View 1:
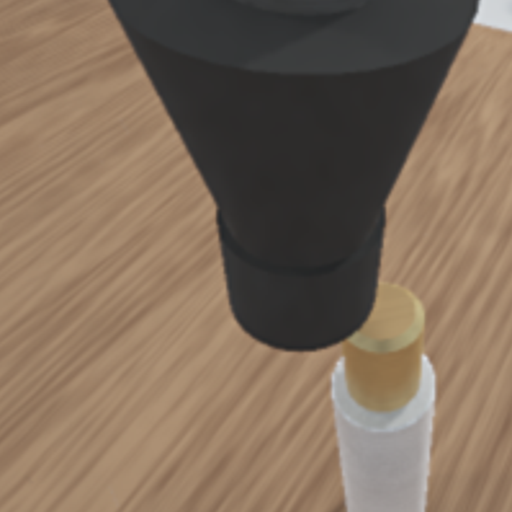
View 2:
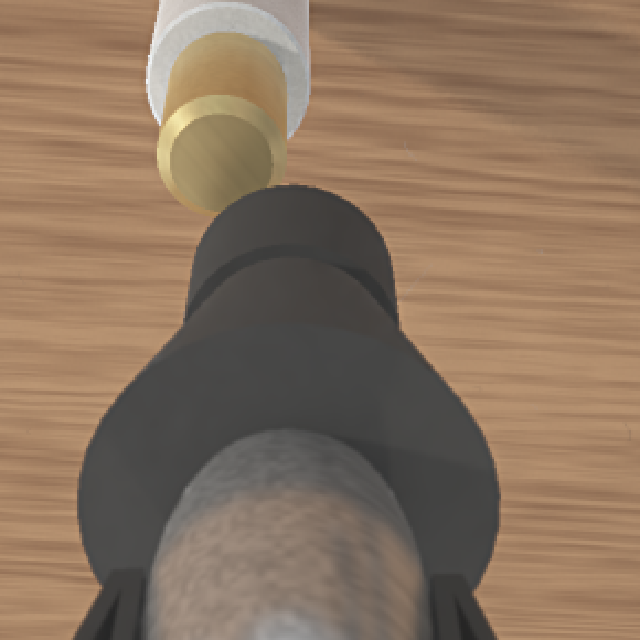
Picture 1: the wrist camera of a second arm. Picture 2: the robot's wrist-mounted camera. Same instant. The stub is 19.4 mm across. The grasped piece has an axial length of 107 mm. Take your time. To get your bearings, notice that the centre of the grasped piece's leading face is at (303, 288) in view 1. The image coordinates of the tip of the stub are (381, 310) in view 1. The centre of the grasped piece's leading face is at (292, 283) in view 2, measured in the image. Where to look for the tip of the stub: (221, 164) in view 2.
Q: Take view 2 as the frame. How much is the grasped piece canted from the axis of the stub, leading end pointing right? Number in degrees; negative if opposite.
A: +1

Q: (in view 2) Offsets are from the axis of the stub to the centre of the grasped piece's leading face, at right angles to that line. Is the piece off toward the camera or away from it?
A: away

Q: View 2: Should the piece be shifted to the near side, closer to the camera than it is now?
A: Yes

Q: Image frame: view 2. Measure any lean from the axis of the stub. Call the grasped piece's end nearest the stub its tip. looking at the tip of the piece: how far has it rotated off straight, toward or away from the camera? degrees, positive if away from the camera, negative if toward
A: +6°
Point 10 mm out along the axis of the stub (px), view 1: (381, 281)
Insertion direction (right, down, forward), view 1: [-0.01, 0.73, 0.68]
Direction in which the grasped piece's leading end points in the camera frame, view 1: [-0.11, 0.70, 0.70]
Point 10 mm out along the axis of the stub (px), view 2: (218, 194)
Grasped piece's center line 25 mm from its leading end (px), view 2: (291, 357)
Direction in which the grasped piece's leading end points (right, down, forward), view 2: [0.00, -0.57, 0.82]
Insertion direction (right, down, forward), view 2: [-0.01, -0.65, 0.76]
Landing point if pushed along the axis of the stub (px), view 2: (292, 240)
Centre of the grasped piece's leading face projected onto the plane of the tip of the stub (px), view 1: (310, 327)

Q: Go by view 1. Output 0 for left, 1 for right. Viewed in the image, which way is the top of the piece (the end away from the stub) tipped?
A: 1

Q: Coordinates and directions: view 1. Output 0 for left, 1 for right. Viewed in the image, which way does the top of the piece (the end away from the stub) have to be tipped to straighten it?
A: 0
